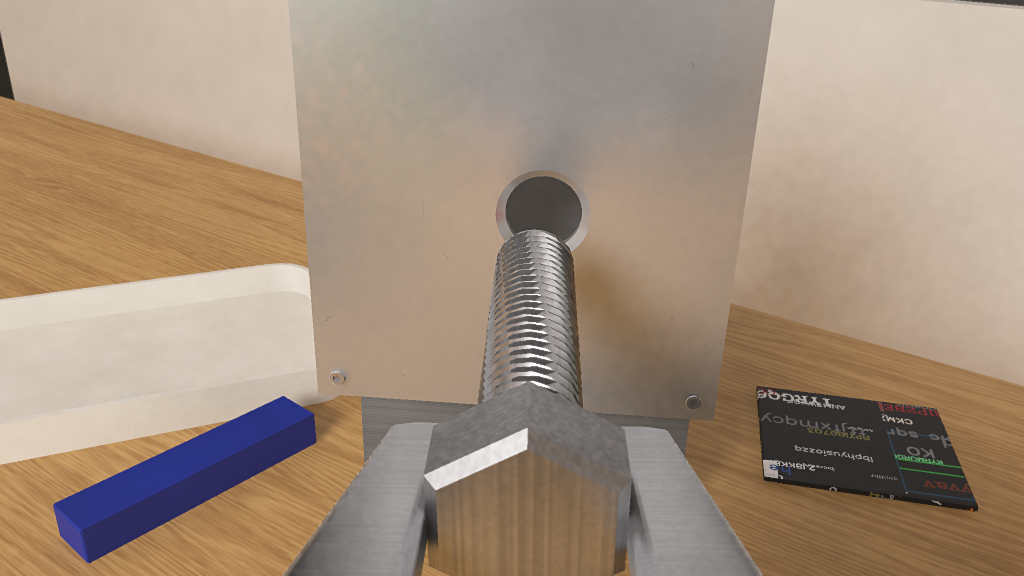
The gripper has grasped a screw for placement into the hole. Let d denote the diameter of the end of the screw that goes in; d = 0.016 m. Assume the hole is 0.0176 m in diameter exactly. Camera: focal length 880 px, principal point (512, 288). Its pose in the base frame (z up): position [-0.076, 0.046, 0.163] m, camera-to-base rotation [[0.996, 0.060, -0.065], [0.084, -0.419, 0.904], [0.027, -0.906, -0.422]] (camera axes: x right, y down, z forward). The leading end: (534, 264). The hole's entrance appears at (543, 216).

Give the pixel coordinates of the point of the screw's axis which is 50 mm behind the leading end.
(530, 402)

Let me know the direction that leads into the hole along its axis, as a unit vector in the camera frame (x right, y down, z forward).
[0.08, -0.42, 0.90]

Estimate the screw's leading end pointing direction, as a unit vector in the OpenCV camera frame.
[0.04, -0.44, 0.90]

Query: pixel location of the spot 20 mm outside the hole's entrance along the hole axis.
(538, 249)

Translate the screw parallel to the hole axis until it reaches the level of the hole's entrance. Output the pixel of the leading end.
(541, 221)

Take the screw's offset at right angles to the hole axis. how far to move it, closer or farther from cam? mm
closer, 1 mm

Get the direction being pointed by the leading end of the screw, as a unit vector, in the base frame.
[-0.05, 1.00, 0.02]

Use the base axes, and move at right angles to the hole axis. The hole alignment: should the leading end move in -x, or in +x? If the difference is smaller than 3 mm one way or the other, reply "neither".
neither

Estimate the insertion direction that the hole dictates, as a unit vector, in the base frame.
[0.00, 1.00, 0.00]

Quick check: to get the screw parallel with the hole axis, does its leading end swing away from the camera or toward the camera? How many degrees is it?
away, 1°

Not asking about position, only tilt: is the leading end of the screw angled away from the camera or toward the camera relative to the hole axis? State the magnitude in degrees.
toward, 1°

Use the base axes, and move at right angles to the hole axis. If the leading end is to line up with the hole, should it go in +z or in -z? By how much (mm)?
+z, 1 mm
